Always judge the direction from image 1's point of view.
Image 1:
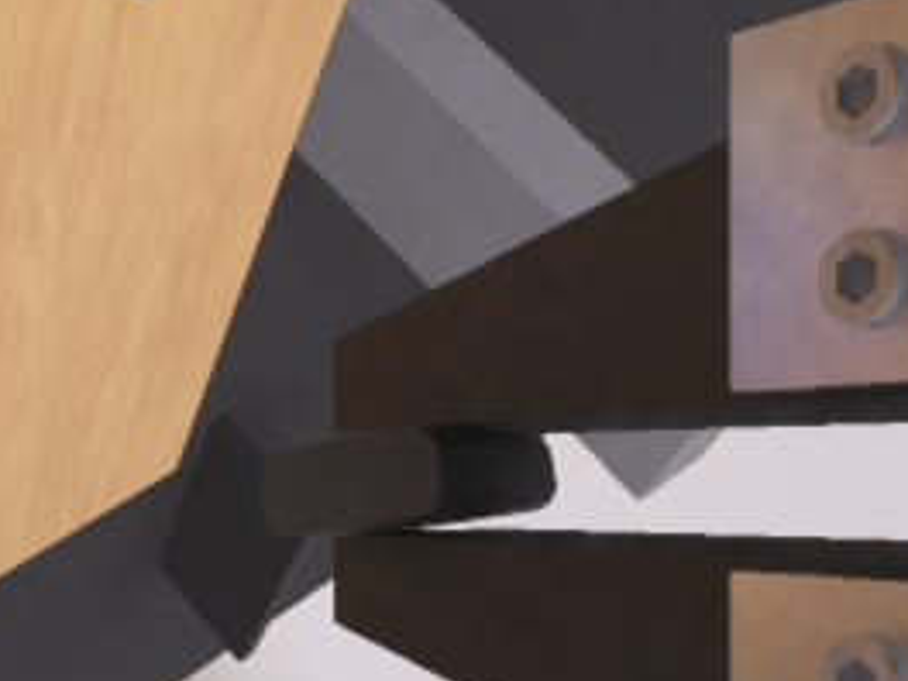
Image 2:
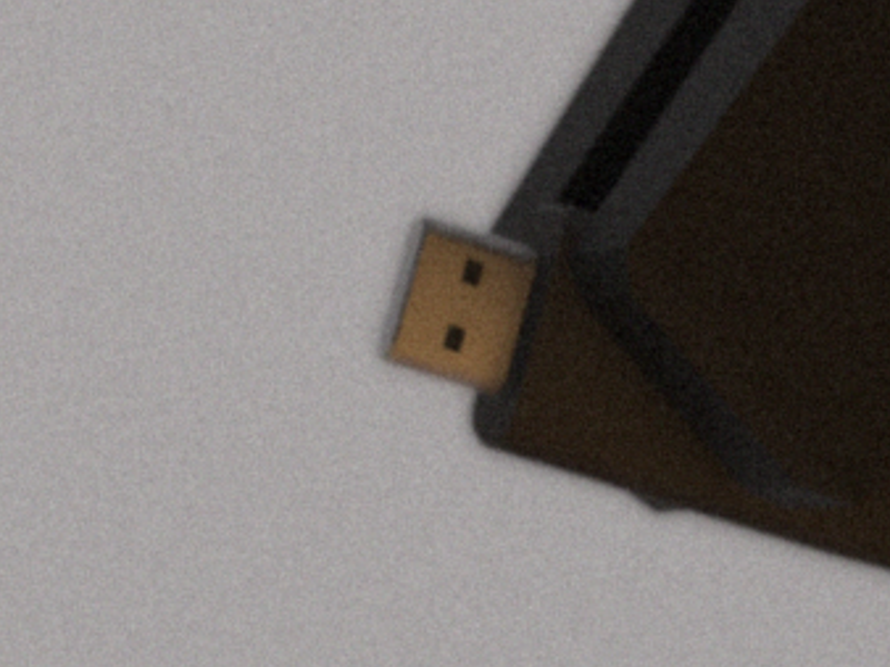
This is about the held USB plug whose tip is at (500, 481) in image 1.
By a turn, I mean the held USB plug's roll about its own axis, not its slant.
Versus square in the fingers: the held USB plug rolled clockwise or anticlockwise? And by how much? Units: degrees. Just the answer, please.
9 degrees anticlockwise
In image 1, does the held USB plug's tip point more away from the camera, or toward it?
Away
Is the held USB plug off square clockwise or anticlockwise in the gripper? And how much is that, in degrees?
9 degrees anticlockwise
